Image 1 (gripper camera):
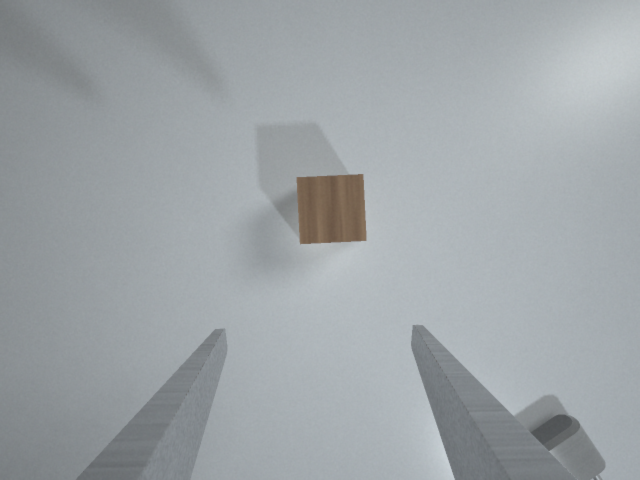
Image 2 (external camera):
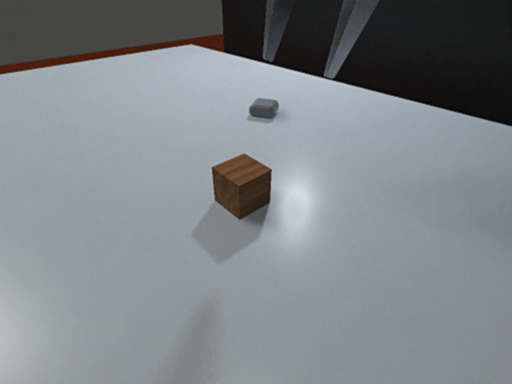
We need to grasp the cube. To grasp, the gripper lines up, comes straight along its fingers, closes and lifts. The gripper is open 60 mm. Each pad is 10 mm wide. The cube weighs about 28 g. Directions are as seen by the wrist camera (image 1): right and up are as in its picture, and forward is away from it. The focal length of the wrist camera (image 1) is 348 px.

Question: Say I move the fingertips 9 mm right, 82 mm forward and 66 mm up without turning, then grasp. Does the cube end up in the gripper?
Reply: Yes.
